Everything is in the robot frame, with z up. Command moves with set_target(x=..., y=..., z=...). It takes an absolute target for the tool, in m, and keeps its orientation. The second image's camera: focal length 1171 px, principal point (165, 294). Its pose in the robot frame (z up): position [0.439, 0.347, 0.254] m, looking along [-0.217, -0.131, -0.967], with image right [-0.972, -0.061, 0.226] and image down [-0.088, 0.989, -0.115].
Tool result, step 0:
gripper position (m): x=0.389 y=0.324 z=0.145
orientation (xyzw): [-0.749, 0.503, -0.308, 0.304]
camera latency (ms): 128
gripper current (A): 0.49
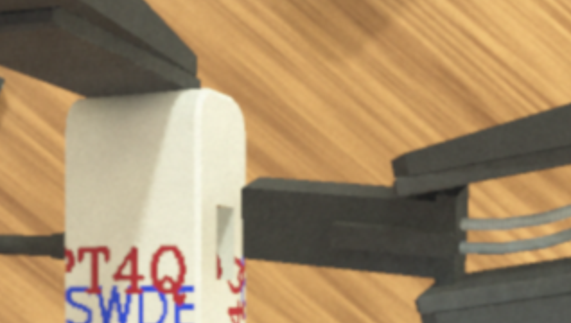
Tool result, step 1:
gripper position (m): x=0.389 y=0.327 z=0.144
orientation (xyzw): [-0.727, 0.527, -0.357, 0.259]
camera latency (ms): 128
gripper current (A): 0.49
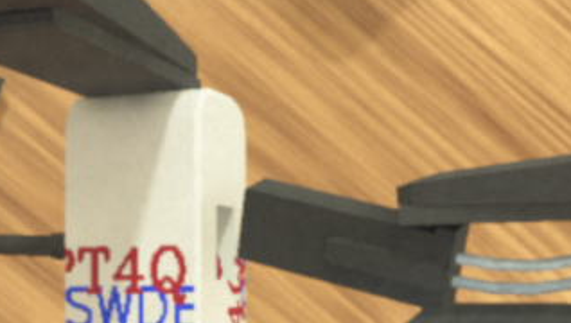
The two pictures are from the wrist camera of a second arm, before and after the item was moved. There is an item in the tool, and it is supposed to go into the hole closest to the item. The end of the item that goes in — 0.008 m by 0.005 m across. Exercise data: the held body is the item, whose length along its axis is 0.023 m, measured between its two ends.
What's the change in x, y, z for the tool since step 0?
x=0.000 y=0.003 z=-0.001
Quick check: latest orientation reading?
[-0.727, 0.527, -0.357, 0.259]
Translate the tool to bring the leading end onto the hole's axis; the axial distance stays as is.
set_target(x=0.388, y=0.329, z=0.143)
